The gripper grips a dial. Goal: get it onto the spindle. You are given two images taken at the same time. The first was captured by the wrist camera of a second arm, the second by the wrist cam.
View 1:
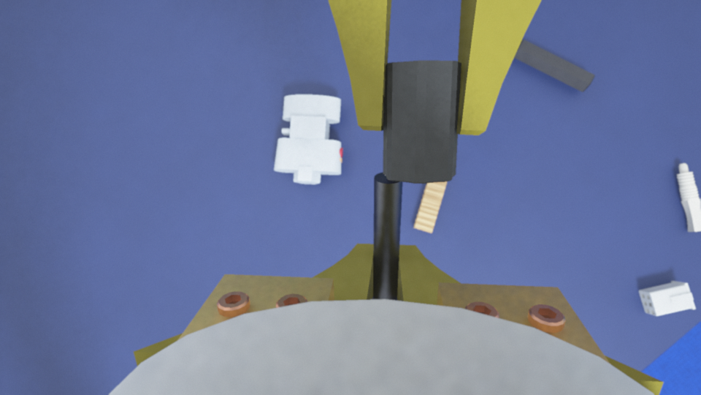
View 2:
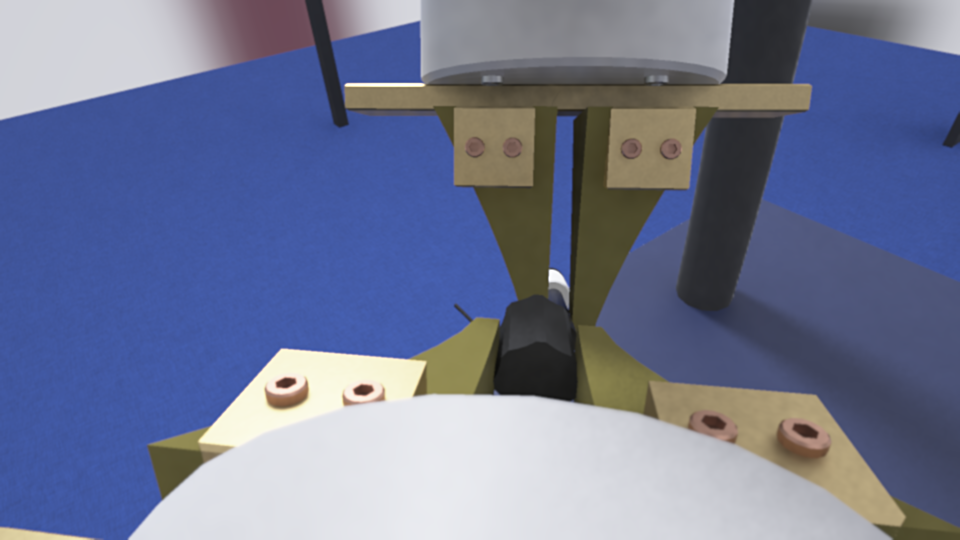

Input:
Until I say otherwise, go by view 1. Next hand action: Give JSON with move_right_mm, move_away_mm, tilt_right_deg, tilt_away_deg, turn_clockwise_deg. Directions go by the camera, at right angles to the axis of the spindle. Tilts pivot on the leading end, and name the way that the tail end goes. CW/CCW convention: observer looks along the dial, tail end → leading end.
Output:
{"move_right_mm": -6.5, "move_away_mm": 2.7, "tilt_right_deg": 2, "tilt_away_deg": -13, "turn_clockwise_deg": 0}
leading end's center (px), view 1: (418, 176)
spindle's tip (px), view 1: (388, 177)
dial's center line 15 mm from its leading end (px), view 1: (420, 102)
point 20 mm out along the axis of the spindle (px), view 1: (391, 85)
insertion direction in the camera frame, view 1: [0.02, 0.88, 0.47]
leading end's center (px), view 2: (534, 327)
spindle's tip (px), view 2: (563, 340)
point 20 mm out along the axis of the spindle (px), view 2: (570, 364)
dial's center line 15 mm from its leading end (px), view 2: (536, 360)
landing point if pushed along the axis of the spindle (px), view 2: (534, 325)
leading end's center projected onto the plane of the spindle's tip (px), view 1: (418, 184)
